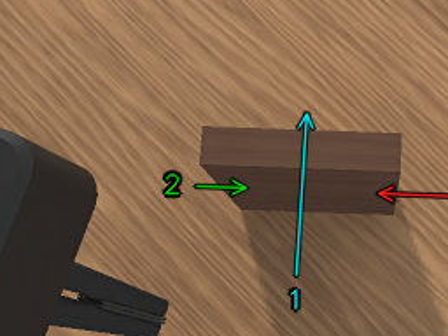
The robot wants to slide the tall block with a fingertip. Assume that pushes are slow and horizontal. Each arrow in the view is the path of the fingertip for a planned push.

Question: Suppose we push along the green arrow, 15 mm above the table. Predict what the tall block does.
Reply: It slides along with almost no turn.
